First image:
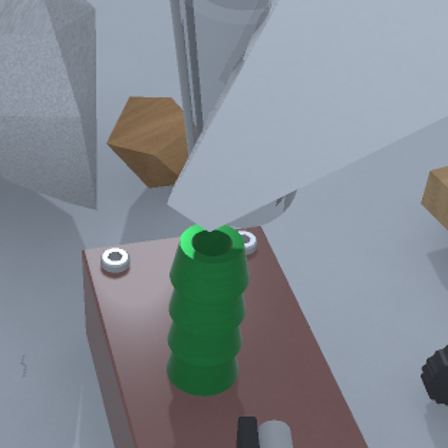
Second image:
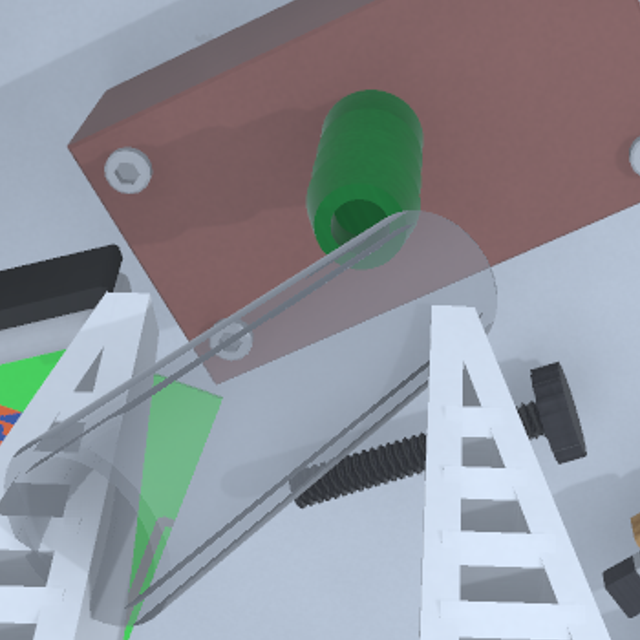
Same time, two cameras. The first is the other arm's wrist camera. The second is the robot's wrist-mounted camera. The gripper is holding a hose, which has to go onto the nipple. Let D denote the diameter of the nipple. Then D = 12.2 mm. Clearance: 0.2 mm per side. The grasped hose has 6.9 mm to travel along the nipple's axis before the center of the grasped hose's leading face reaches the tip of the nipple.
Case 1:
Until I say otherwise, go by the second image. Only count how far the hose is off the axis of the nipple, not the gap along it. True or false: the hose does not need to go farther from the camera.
True
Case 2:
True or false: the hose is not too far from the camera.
False
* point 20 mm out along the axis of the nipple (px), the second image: (348, 311)
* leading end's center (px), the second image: (429, 283)
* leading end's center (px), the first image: (245, 179)
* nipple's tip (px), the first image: (212, 242)
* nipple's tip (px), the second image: (360, 227)
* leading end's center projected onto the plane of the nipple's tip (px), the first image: (241, 216)
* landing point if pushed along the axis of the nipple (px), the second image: (430, 256)
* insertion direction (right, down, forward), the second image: [-0.02, -0.46, 0.89]
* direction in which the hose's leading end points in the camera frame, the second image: [0.47, -0.41, 0.78]
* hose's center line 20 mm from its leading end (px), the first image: (245, 111)
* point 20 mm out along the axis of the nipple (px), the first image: (221, 125)
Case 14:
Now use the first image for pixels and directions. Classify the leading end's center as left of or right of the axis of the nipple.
right
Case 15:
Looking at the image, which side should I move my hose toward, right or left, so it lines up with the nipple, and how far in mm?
Left, 4 mm
